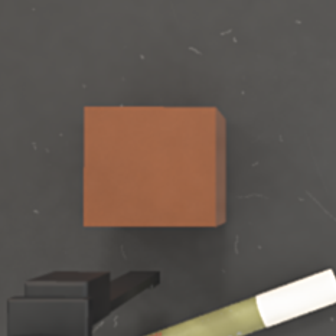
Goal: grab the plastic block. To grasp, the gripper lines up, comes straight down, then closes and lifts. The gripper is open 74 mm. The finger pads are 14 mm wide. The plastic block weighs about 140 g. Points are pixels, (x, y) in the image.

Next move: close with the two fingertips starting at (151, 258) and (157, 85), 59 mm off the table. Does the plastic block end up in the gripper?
No.
